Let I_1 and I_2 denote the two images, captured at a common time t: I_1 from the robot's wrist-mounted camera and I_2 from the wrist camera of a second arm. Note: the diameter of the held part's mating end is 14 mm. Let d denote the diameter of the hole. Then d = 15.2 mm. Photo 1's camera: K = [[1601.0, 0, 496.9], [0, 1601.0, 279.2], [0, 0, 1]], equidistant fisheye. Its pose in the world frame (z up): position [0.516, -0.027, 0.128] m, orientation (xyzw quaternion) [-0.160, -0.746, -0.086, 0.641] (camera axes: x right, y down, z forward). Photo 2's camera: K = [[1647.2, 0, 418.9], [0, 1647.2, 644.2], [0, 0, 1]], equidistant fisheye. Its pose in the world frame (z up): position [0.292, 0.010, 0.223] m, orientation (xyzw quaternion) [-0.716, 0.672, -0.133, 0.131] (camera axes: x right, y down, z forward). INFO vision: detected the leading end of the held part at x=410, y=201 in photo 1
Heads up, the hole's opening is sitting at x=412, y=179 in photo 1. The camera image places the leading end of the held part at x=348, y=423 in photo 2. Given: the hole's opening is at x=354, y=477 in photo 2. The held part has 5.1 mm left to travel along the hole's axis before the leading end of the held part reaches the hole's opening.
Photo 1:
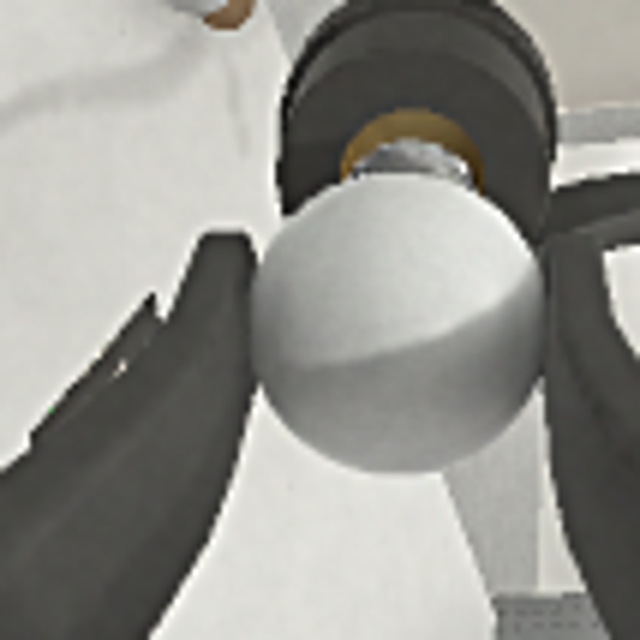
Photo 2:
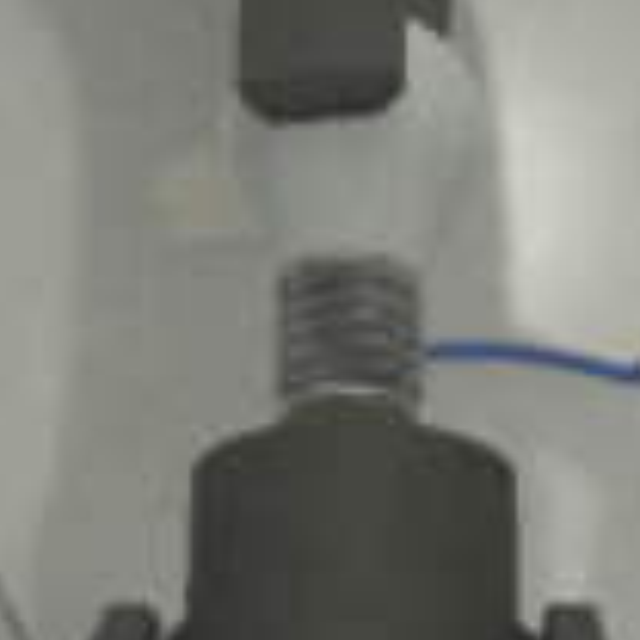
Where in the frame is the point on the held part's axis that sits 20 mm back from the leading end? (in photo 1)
x=402, y=279
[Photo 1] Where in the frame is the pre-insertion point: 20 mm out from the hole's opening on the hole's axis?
x=405, y=251
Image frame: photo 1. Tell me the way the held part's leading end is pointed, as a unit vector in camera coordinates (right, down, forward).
[-0.01, -0.39, 0.92]
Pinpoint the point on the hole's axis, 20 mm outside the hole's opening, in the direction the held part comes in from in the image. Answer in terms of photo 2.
x=357, y=274
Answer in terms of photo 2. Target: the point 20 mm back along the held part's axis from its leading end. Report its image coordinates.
x=352, y=227
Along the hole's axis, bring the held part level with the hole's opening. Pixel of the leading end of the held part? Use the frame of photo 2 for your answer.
x=348, y=477
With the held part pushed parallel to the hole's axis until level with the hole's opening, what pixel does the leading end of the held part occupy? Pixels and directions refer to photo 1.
x=412, y=184
